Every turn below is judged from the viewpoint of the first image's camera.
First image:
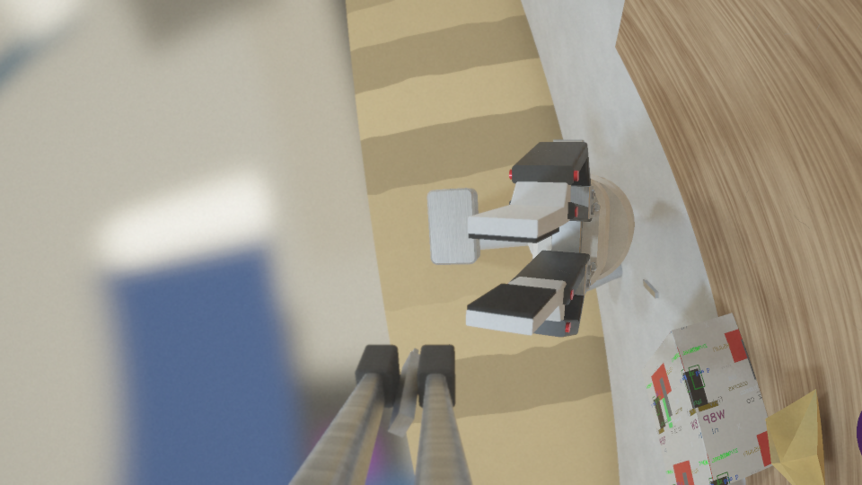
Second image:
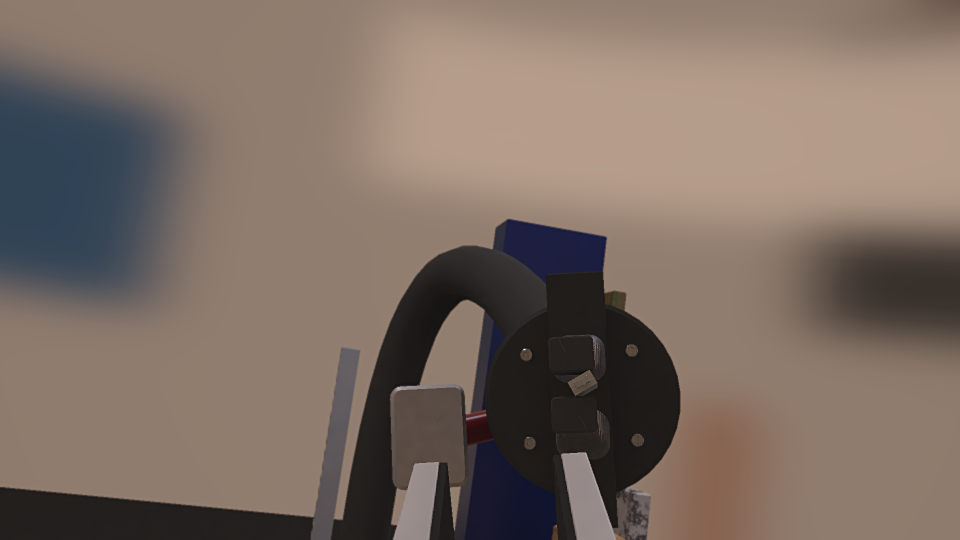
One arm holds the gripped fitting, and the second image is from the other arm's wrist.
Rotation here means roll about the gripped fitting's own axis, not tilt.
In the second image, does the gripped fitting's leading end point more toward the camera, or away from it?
Toward
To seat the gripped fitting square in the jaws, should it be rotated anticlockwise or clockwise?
Anticlockwise
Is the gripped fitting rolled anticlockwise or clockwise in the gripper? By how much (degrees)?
28.0 degrees clockwise
